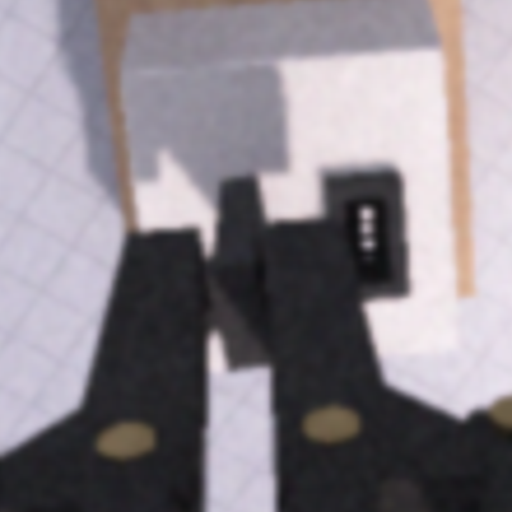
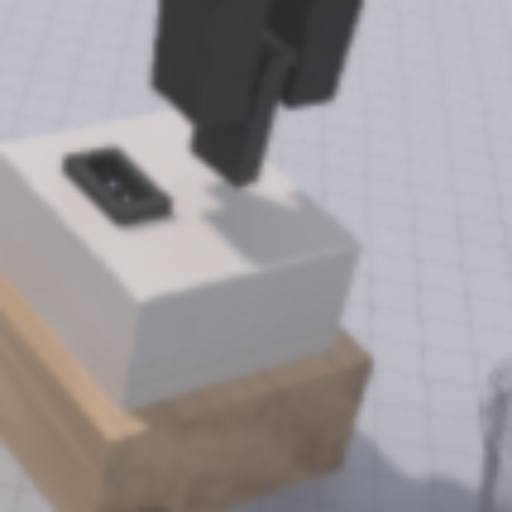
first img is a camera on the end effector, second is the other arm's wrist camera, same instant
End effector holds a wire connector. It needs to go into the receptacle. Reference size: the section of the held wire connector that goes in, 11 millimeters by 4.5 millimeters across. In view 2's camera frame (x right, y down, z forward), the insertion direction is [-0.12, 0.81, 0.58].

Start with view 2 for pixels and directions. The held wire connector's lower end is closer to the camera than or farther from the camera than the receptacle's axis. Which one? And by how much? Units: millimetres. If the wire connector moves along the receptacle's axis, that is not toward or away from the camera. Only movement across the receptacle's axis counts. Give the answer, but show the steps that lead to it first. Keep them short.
View 2: tip at [222, 168], receptacle at [117, 178]
View 1: tip at [247, 217], receptacle at [368, 242]
Let g be the gap along the axis, d the offset away from view 2's camera, and s the offset to the right in view 2
s ≈ 14.2 mm
In view 2 it looks 3.8 mm out along the axis: 0.85 g + 0.53 d - 0.02 s = 3.8
In view 1 it looks -13.3 mm across the axis (right is positive): -0.67 d - 0.74 s = -13.3
Solving: g = 2.2 mm, d = 4.2 mm
So: farther, 4.2 mm
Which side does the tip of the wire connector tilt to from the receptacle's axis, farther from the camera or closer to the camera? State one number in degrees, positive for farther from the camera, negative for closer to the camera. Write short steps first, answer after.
If it were straight, the wire connector would be seen about 59° from end-on
It's seen about 61° from end-on
Its back end leans 61 - 59 = 2° farther from the camera, so its tip points closer to the camera
So: -2
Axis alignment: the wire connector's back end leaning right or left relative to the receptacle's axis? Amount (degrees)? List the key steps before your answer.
Tip at [222, 168]
10 mm back along its center line: [237, 105]
If it were straight, that would be at [235, 106]
The difference has a component of 1.2 px right
At about 7.32 px/mm, that's 1.2 / 7.32 = 0.2 mm
Its back end leans asin(0.2 / 10) = 1° that way, so its tip points left
So: right, 1°
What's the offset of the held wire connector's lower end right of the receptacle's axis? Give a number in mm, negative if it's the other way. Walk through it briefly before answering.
Tip at [222, 168], receptacle at [117, 178]
Gap along the axis ≈ 2.2 mm
Pushed straight in, it lands at [219, 181]
Its miss has a component of 101.0 px right
Scale that way ≈ 7.11 px/mm
Offset = 101.0 / 7.11 = 14.2 mm
So: +14.2
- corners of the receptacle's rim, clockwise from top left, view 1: [343, 199], [387, 196], [393, 284], [350, 287]
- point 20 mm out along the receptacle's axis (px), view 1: [381, 335]
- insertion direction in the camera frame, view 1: [-0.03, -0.32, 0.95]
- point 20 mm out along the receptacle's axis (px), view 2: [138, 52]
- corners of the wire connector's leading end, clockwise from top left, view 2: [186, 152], [209, 146], [260, 184], [236, 190]
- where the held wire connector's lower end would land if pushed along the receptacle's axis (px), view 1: [247, 208]
